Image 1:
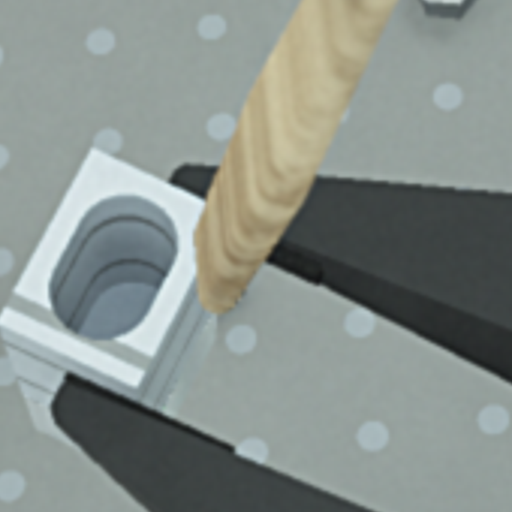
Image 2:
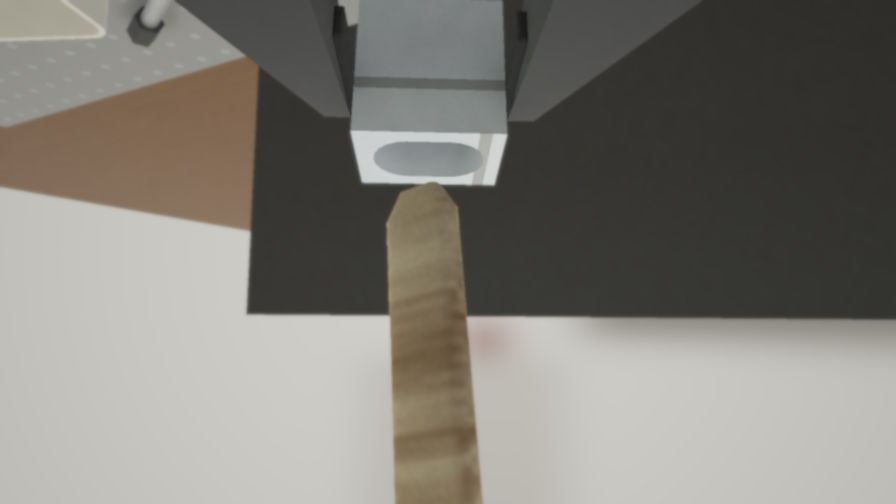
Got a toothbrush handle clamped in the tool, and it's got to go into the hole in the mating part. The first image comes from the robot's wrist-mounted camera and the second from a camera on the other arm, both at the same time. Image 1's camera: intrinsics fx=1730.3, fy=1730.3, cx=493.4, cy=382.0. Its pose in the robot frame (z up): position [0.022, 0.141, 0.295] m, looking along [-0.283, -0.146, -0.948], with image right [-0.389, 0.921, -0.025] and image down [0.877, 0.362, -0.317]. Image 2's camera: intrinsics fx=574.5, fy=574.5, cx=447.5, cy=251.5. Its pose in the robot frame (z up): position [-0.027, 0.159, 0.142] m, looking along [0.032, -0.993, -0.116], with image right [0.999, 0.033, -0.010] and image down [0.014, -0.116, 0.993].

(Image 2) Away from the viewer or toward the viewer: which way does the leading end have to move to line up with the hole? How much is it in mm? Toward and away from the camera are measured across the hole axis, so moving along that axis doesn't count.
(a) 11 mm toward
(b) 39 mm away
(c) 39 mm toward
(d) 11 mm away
d

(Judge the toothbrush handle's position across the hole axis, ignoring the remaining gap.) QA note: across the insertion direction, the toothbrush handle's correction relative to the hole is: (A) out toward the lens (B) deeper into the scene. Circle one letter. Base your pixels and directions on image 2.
B

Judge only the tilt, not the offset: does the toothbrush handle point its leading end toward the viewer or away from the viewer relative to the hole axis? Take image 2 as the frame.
Away

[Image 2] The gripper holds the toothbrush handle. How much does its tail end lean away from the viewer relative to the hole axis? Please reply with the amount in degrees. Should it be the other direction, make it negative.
-6.4

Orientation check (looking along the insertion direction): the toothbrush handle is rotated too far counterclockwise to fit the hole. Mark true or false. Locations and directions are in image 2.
True

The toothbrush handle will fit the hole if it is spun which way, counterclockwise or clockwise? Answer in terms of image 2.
clockwise

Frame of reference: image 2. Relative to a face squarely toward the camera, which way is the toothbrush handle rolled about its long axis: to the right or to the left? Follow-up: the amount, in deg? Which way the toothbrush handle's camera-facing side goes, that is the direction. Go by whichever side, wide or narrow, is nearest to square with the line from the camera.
Left, 30.3°

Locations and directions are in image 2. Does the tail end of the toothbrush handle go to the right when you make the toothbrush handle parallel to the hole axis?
No

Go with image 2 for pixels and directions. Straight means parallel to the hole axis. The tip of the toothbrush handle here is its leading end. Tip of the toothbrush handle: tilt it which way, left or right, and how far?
3.8° to the right

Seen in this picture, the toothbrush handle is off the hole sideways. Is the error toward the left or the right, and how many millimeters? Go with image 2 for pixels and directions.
Toward the left, 1 mm

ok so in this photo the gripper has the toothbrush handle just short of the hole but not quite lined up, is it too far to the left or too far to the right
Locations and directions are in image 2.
too far to the left
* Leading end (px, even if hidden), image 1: [211, 273]
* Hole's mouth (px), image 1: [114, 266]
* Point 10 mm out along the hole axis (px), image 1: [111, 238]
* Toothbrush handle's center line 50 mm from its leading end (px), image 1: [271, 157]
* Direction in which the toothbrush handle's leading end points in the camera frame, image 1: [-0.25, 0.12, 0.96]
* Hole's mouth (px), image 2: [428, 160]
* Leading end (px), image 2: [420, 190]
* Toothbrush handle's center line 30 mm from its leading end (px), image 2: [433, 417]
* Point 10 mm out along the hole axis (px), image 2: [427, 217]
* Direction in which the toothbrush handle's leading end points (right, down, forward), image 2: [-0.07, -0.90, 0.43]
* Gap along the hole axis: 11 mm
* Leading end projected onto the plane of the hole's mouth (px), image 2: [421, 122]
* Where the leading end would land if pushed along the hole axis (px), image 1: [209, 300]
